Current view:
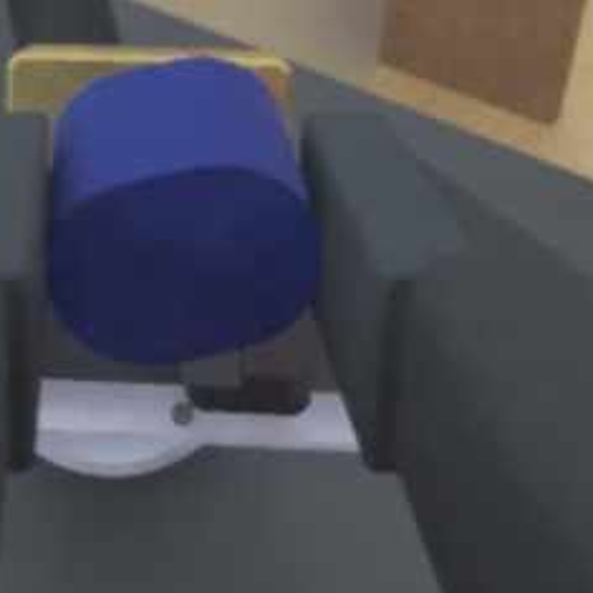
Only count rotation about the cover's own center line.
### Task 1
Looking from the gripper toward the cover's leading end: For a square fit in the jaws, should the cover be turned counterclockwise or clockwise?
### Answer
Clockwise
